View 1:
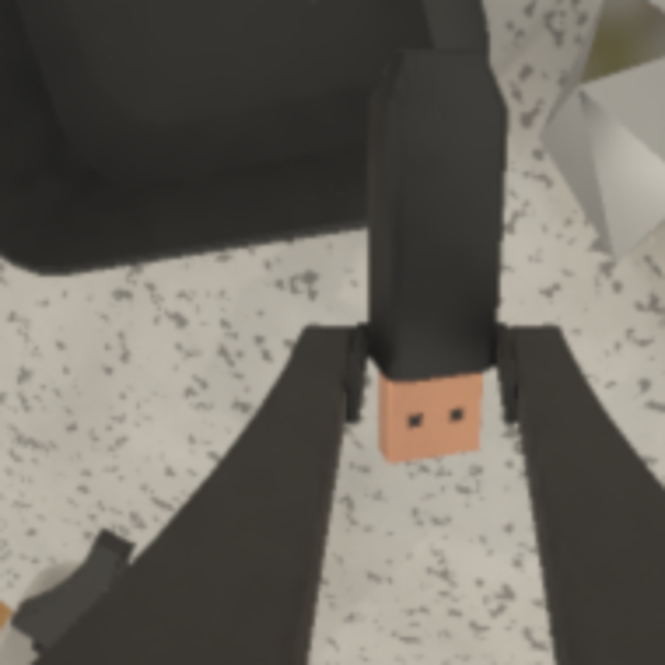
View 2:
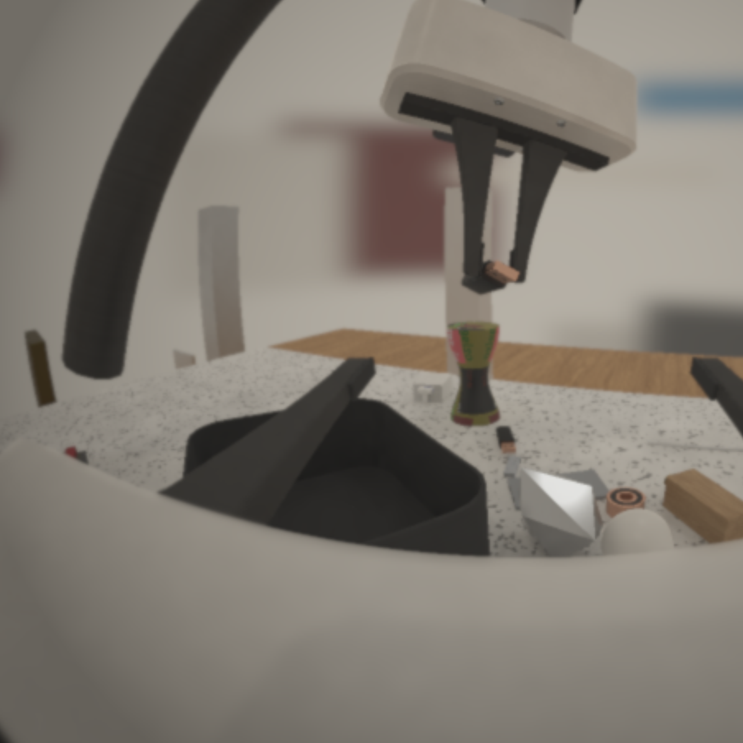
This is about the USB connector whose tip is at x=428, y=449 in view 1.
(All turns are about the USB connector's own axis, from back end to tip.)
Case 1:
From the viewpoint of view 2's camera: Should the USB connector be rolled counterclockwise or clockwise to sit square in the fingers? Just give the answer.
Counterclockwise

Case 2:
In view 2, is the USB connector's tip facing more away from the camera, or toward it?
Toward

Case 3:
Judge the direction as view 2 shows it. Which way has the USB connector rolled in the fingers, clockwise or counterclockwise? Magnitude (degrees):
Clockwise, 19°

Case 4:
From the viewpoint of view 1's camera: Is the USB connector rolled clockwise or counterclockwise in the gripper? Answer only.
Counterclockwise

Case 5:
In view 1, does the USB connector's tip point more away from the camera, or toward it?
Away

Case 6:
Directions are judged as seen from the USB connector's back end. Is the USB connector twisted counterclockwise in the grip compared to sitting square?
Yes
